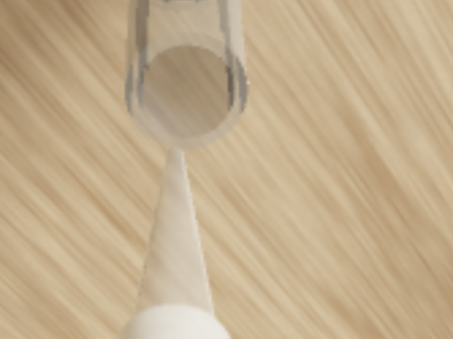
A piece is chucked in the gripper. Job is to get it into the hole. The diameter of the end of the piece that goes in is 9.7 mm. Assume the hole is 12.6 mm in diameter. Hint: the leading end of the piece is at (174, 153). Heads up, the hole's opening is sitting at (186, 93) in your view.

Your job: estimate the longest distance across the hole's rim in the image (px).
98 px

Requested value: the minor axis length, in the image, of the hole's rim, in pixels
92 px

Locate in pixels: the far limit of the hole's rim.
(186, 137)

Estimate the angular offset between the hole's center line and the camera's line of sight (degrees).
29 degrees

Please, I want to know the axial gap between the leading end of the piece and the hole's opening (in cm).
0.68 cm

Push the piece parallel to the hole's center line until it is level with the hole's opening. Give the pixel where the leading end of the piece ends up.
(174, 124)

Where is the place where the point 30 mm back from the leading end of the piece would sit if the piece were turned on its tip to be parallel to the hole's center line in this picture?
(176, 305)

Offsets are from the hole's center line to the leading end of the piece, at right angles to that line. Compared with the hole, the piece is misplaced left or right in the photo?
Left

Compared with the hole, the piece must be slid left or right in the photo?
Right

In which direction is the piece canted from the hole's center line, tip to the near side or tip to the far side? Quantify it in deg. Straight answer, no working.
Far side, 3 degrees

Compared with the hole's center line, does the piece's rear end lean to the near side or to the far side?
Near side

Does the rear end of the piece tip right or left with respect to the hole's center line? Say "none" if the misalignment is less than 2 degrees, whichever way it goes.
none

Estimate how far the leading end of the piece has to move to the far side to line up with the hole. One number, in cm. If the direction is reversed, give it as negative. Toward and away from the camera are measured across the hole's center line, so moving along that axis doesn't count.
-0.42

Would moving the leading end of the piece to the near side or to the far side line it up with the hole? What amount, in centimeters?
Near side, 0.42 cm

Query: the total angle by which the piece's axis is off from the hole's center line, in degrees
3 degrees
